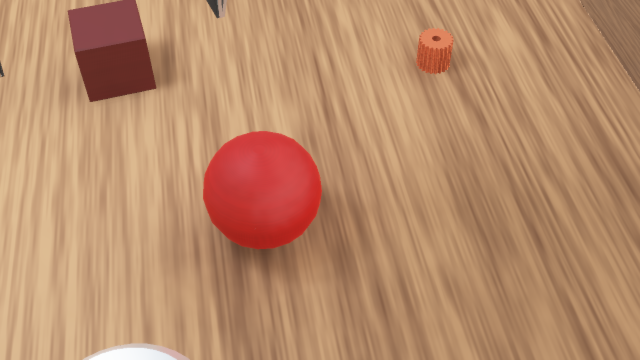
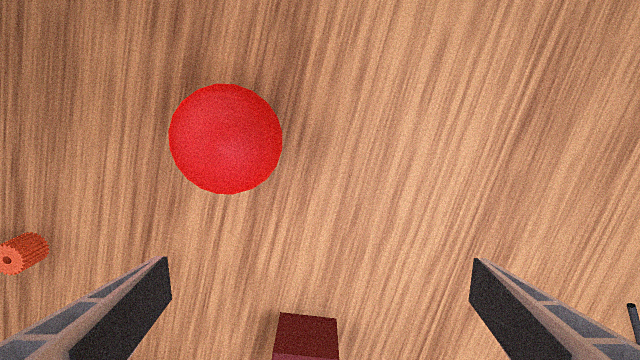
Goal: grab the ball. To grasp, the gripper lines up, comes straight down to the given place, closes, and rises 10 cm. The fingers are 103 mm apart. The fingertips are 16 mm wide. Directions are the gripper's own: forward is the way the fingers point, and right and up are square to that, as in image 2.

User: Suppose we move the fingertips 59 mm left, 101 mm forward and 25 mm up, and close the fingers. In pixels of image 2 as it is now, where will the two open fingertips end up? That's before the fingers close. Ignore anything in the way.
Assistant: (143, 156) and (308, 157)

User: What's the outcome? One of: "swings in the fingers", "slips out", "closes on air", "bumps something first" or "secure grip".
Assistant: secure grip
